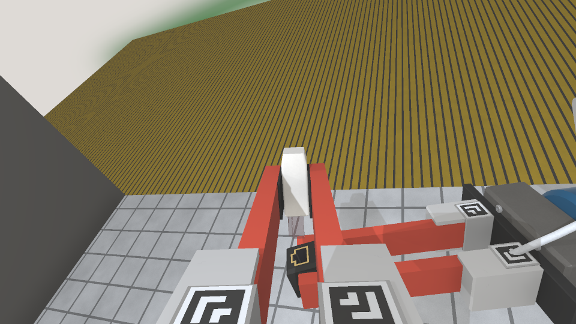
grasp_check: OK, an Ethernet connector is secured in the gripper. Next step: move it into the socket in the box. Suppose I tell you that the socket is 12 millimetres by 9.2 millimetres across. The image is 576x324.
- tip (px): (298, 233)
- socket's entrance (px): (301, 255)
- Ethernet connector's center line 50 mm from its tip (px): (293, 150)
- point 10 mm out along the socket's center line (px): (295, 243)
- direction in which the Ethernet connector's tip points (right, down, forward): [0.06, 0.96, 0.29]
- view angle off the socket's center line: 49°
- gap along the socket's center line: 1.71 cm
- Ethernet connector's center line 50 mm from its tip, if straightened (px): (266, 161)
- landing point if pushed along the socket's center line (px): (308, 254)
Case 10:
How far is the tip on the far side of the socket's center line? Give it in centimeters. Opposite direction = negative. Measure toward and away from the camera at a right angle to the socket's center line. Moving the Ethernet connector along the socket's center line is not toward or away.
-0.18
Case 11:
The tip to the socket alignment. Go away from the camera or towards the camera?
away
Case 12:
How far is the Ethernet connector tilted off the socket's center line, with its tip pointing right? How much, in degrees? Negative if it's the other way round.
-18
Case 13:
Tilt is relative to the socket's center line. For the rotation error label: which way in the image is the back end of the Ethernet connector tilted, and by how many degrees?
Right, 18°
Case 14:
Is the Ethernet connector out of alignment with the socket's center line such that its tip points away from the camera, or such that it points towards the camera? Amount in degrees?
towards, 6°
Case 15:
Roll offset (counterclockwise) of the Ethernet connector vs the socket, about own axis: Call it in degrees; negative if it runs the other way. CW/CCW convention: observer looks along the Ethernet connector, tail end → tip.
0
